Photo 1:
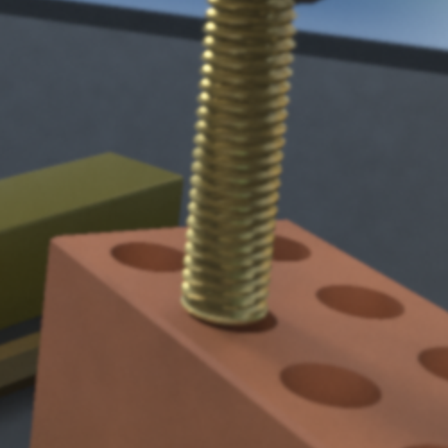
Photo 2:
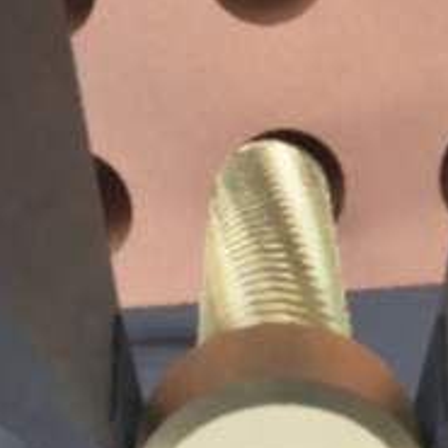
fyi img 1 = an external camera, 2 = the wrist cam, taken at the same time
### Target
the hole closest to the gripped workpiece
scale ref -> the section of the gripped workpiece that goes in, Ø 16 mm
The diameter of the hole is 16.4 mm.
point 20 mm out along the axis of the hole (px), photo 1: x=244, y=209
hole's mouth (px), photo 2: x=284, y=191
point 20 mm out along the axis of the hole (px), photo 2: x=285, y=241
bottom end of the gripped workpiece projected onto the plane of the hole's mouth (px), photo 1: x=223, y=310
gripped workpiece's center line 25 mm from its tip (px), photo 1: x=235, y=177
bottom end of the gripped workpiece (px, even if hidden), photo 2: x=269, y=198

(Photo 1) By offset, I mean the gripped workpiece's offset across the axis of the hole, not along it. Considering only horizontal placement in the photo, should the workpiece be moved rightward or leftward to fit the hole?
It should be moved rightward.

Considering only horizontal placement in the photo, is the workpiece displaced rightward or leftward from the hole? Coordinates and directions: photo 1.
It's displaced leftward.
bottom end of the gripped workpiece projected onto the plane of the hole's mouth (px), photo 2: x=269, y=196
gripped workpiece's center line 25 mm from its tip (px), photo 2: x=271, y=271
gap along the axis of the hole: 0.5 mm

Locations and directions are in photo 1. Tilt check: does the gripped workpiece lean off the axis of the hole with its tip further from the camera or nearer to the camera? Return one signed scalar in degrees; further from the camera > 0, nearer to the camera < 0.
2

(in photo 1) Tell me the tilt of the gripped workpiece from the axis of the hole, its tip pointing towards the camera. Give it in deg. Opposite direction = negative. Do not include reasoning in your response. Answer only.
-2
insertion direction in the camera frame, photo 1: [-0.08, 0.98, 0.19]
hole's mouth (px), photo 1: x=231, y=314
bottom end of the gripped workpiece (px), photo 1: x=223, y=307

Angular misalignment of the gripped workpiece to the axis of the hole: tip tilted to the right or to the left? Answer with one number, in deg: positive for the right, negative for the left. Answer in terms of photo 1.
1

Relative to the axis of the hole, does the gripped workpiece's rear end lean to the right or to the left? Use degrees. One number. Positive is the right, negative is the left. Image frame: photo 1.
-1

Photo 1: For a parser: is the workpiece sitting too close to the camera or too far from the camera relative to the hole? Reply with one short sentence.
It is too far from the camera.

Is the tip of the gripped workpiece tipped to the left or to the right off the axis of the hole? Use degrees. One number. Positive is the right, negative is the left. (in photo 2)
-1

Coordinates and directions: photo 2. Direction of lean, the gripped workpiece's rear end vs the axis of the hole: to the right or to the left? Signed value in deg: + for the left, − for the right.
-1
